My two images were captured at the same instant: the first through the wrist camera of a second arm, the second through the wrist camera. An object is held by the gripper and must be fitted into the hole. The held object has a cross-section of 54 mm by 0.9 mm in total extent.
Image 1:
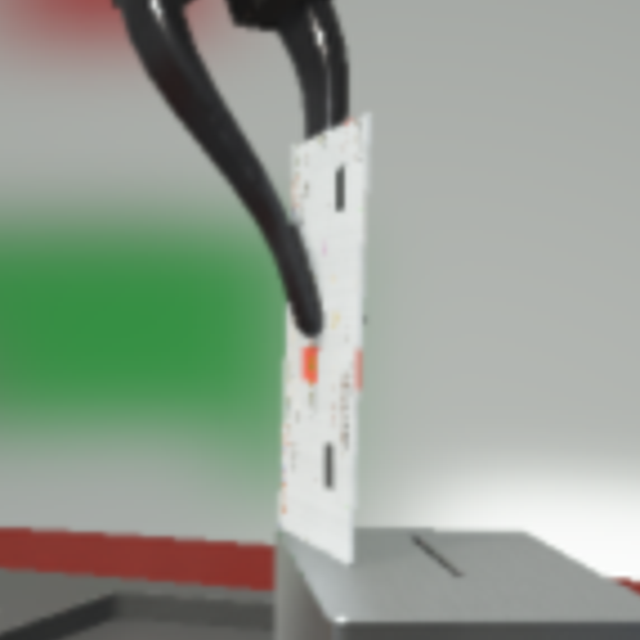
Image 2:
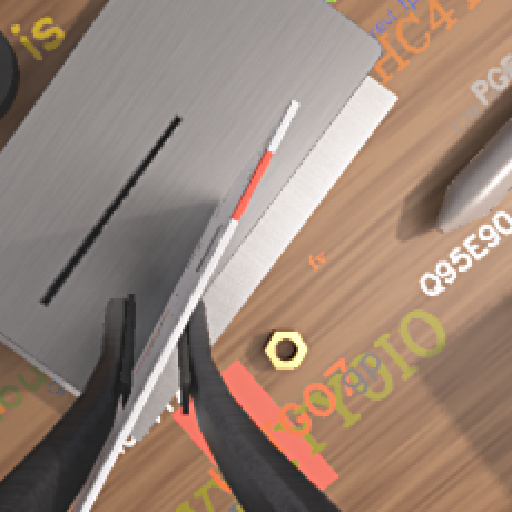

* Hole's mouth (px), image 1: (434, 553)
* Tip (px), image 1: (312, 544)
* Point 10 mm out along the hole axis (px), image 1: (436, 505)
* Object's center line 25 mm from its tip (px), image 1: (317, 425)
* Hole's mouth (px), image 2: (110, 211)
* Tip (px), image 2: (171, 300)
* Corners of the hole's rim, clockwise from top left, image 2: (174, 118), (179, 122), (48, 302), (42, 298)
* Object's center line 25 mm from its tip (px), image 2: (170, 308)
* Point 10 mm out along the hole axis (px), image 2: (106, 207)
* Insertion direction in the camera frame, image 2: [0.02, -0.05, 1.00]
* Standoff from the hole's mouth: 0.6 mm
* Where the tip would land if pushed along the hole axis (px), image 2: (171, 300)
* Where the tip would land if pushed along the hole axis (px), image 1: (312, 547)

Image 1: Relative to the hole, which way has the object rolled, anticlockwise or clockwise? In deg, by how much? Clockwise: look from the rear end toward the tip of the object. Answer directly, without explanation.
9.3° anticlockwise

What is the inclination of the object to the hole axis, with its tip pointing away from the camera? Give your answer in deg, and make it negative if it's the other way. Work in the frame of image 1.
-0.1

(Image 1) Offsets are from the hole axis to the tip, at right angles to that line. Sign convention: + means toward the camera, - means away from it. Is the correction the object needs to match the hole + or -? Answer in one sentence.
The correction is +.

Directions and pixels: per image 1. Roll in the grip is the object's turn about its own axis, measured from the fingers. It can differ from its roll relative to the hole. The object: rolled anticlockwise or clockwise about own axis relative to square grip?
Clockwise

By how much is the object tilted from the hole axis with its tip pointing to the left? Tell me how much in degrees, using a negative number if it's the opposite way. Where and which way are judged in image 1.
1.2
